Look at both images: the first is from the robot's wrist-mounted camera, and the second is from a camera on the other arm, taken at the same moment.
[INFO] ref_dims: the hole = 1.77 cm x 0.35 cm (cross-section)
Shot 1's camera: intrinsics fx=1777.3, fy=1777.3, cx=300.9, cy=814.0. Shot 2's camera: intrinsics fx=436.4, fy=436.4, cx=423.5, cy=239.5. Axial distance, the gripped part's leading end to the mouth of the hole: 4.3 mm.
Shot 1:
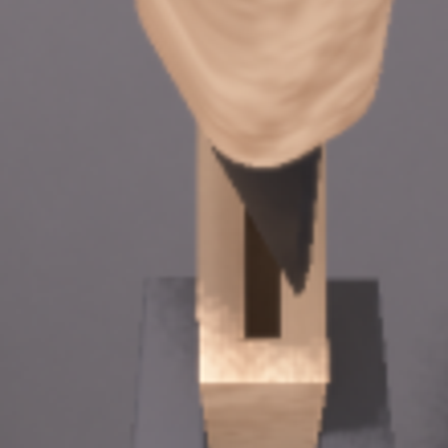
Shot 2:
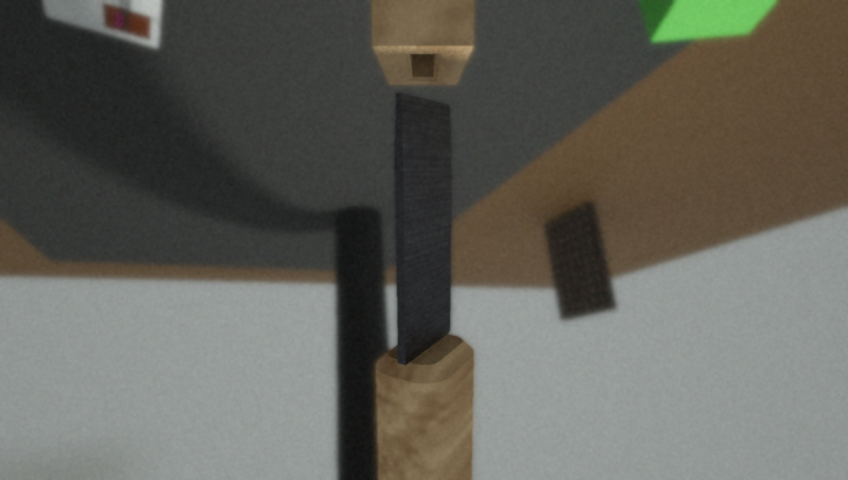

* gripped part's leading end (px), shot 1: [258, 222]
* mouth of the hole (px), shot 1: [262, 243]
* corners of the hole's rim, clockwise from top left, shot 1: [243, 150], [280, 150], [281, 336], [244, 336]
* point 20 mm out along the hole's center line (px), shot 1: [262, 172]
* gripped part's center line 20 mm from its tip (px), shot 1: [258, 146]
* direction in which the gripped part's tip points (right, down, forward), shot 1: [-0.02, -0.02, 1.00]
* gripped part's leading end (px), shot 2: [425, 99]
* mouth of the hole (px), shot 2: [423, 69]
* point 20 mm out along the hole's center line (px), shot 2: [423, 202]
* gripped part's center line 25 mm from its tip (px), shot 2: [426, 258]
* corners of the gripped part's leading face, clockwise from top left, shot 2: [395, 92], [400, 92], [450, 104], [446, 105]
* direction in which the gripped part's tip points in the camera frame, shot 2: [0.00, -0.99, -0.17]
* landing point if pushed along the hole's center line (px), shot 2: [425, 70]
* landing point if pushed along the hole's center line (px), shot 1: [258, 236]
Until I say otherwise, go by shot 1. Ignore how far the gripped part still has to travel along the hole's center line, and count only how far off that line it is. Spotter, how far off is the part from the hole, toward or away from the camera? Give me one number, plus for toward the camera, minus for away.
-0.7 mm
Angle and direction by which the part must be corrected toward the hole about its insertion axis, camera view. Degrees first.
30° clockwise
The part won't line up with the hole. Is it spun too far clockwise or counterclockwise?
It's spun 30° too far counterclockwise.
